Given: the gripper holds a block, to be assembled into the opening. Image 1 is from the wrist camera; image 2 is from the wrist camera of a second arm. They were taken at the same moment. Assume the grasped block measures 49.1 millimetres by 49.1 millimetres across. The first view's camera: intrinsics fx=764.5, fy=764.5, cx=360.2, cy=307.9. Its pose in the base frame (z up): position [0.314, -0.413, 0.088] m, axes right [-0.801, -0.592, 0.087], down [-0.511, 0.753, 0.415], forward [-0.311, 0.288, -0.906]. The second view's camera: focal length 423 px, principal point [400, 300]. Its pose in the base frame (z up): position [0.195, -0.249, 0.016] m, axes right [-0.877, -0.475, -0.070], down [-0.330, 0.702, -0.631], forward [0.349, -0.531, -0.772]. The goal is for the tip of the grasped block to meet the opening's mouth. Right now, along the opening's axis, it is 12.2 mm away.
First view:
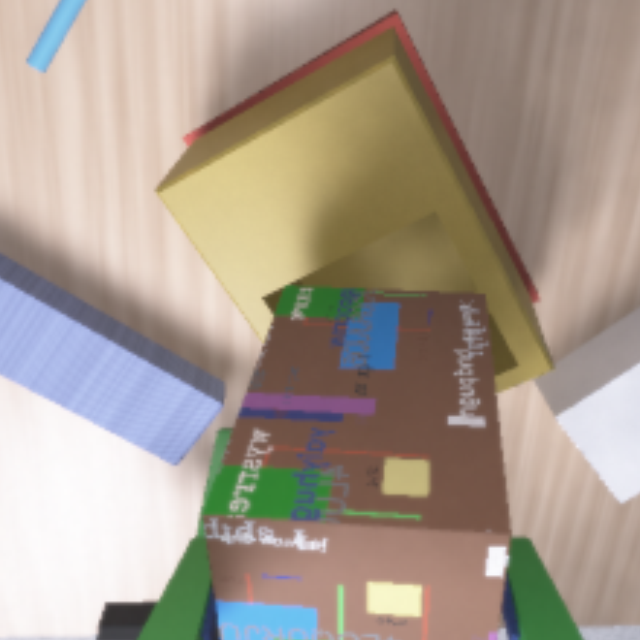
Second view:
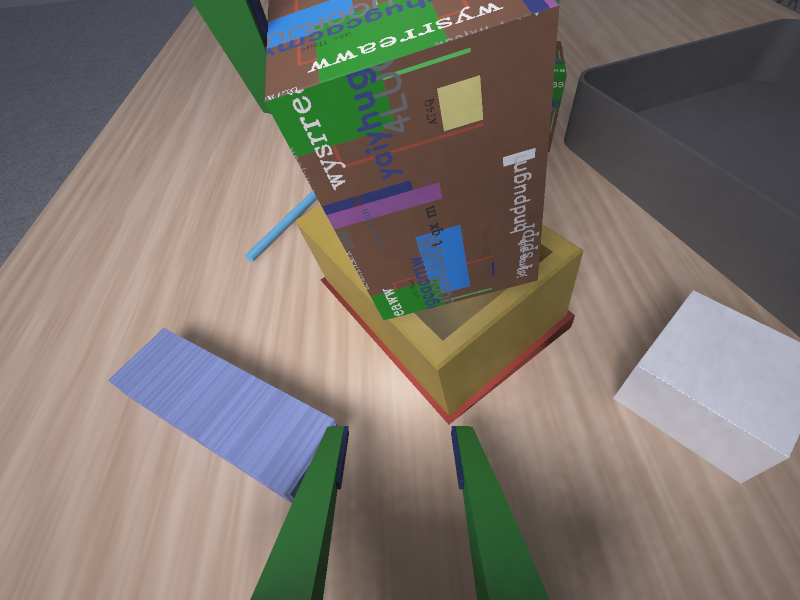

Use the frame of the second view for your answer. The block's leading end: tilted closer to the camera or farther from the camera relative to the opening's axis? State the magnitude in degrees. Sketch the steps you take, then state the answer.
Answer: Leading end at [442, 242]
50 mm back along its center line: [413, 114]
If it were straight, that would be at [422, 107]
The difference has a component of 4.4 px closer to the camera
At about 2.31 px/mm, that's 4.4 / 2.31 = 1.9 mm
Its rear end leans asin(1.9 / 50) = 2° that way, so its leading end points farther from the camera
Answer: Farther, 2 degrees
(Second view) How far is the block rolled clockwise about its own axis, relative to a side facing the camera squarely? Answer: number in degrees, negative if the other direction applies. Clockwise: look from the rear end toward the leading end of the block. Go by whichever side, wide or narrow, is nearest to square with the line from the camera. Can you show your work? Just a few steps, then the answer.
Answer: Across its leading end, its midline runs from [374, 261] to [513, 223]
Square to the camera, that would run from [373, 259] to [514, 225]
So it's rolled about 2° counterclockwise
Answer: -2
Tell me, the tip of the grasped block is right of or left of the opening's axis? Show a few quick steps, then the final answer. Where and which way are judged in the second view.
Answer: Leading end at [442, 242], opening at [449, 254]
Gap along the axis ≈ 12.2 mm
Pushed straight in, it lands at [445, 264]
Its miss has a component of 5.2 px left
Scale that way ≈ 2.73 px/mm
Offset = 5.2 / 2.73 = 1.9 mm
Answer: Left
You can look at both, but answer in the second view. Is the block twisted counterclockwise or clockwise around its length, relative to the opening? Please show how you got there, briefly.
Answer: Across its leading end, its midline runs from [374, 261] to [513, 223]
Matched to the opening, that would run from [387, 286] to [494, 201]
So it's rolled about 29° clockwise
Answer: Clockwise
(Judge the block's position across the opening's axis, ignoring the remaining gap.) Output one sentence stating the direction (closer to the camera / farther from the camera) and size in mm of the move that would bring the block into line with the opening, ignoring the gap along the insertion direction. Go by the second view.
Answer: Move it 4.8 mm farther from the camera.
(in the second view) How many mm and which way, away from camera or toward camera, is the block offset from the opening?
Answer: 4.8 mm toward the camera.
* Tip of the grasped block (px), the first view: [383, 371]
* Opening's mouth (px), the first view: [392, 332]
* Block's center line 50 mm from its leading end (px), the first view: [367, 512]
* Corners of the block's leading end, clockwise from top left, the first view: [284, 284], [485, 293], [471, 449], [294, 439]
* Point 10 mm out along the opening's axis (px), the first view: [392, 352]
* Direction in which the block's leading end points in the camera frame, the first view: [0.09, -0.50, 0.86]
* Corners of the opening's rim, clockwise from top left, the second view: [355, 255], [454, 186], [553, 251], [442, 340]
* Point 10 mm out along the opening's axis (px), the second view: [447, 235]
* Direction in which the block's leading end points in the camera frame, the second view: [0.23, 0.52, 0.83]
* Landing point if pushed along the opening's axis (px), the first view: [383, 346]
